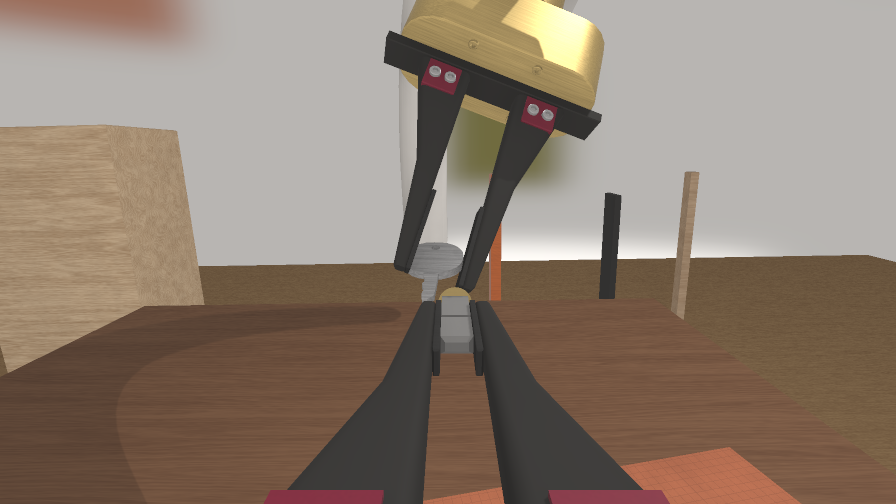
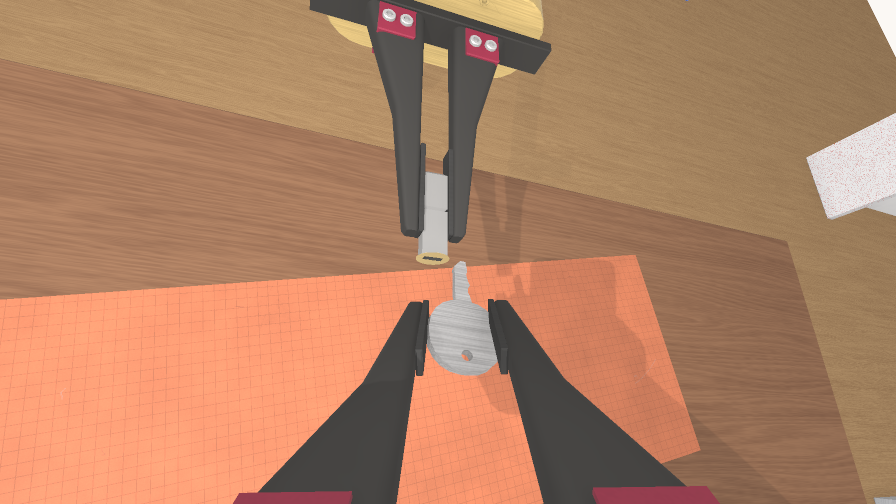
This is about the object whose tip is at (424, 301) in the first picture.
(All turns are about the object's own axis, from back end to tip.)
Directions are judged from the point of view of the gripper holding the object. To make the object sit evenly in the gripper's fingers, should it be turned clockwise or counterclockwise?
Counterclockwise
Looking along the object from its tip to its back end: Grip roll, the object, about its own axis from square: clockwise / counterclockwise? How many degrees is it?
Counterclockwise, 20 degrees
